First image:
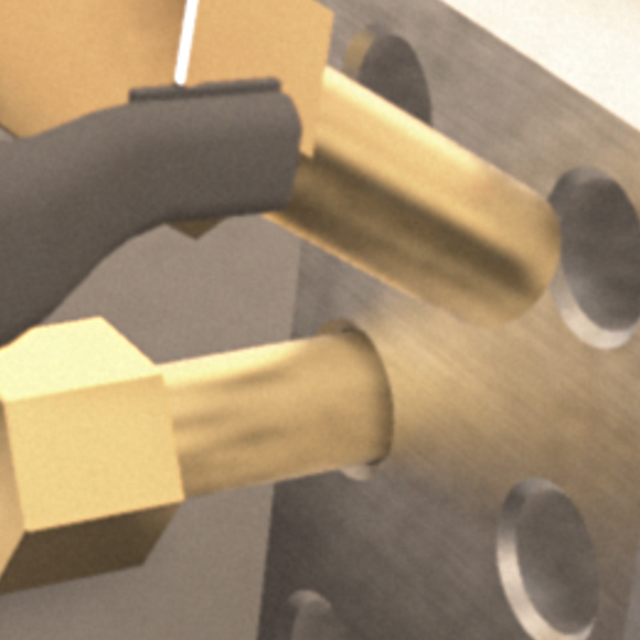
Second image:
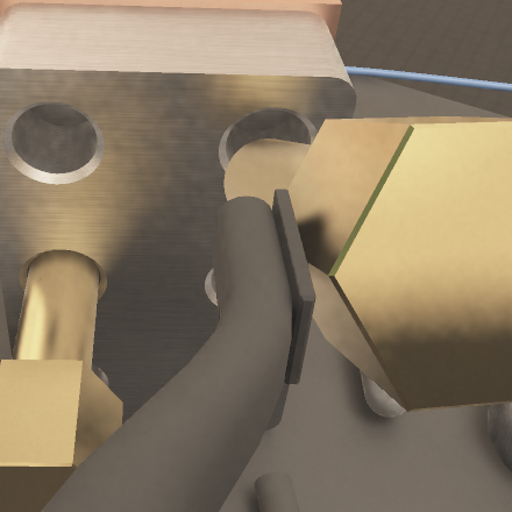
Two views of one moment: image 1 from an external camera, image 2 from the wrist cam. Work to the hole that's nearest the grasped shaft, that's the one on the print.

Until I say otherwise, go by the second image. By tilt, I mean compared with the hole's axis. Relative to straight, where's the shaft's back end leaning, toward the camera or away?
It's leaning toward the camera.
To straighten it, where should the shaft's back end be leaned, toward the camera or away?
It should be leaned away from the camera.
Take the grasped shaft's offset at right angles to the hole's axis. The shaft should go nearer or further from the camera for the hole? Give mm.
Further, 1.0 mm.
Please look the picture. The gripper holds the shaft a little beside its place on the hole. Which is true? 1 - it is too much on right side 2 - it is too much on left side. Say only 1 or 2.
2
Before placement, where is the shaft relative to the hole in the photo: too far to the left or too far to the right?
It's too far to the left.
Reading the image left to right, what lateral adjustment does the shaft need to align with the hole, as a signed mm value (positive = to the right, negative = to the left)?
+2.7 mm
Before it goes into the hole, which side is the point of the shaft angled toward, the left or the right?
It's angled toward the left.
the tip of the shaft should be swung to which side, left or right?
right
